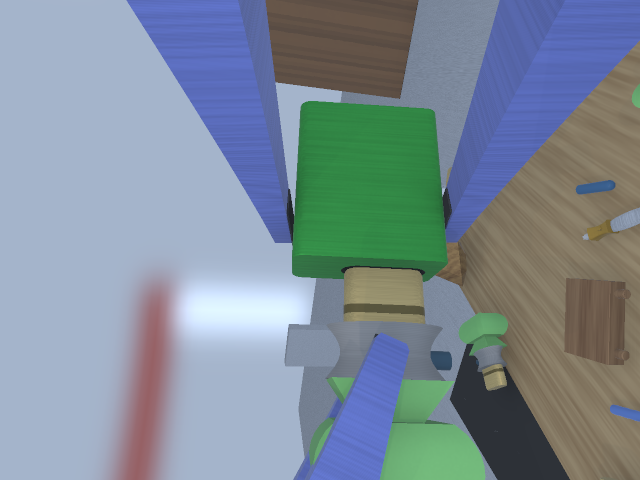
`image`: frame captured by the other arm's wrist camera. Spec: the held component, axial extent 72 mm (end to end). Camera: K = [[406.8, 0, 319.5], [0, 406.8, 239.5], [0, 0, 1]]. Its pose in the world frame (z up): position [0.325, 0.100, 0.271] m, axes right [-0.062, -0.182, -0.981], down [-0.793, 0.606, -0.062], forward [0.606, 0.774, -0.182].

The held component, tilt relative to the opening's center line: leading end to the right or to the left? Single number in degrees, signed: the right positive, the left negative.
0

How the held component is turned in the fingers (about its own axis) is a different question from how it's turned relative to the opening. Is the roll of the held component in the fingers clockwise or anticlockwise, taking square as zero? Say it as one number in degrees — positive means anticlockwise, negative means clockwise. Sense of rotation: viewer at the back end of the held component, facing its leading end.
-1

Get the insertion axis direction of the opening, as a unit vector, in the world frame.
[0.95, -0.30, -0.04]

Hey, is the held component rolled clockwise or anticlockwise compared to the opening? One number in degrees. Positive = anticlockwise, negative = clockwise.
0

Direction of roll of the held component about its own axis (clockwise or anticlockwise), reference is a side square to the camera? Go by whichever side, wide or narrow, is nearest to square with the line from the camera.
clockwise

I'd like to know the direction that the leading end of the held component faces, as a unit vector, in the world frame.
[0.95, -0.29, -0.04]

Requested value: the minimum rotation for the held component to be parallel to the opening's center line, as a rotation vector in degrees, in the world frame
[0, 0, 0]
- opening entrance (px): (382, 271)
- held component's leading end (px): (382, 272)
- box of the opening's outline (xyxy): [343, 266, 422, 277]
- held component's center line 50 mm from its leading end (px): (387, 423)
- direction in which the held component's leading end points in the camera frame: [0.03, -0.93, 0.36]

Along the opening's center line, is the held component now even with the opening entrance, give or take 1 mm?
yes
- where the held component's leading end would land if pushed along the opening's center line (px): (382, 271)
